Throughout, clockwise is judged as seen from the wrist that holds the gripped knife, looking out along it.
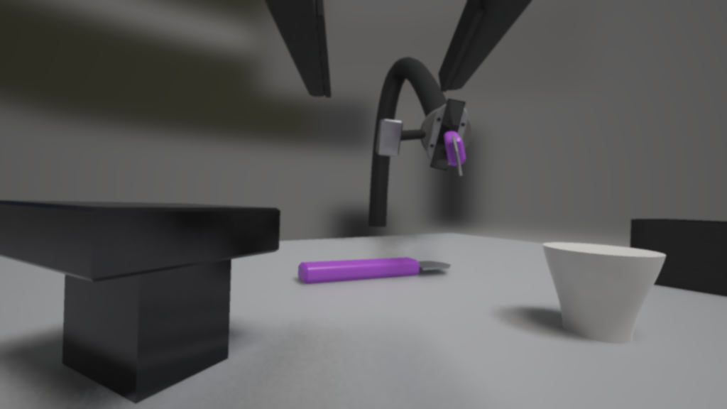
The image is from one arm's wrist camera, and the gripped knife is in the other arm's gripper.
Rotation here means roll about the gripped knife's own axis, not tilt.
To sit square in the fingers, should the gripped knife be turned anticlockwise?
Yes

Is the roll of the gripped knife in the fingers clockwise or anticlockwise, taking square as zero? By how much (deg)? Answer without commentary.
26° clockwise
